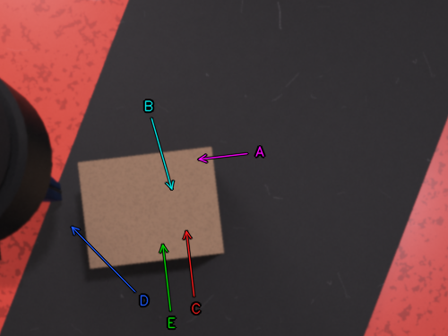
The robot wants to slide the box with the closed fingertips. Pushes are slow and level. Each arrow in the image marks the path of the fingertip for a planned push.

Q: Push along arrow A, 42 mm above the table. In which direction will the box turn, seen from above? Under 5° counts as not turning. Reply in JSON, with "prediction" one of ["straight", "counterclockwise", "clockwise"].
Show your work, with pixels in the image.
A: The push goes from (247, 153) to (199, 159).
In the image, it goes mostly left.
The center of mass is at (158, 212).
The push's line passes above the center of mass.
Pushing left, above the center of mass, turns it counterclockwise.
Answer: {"prediction": "counterclockwise"}
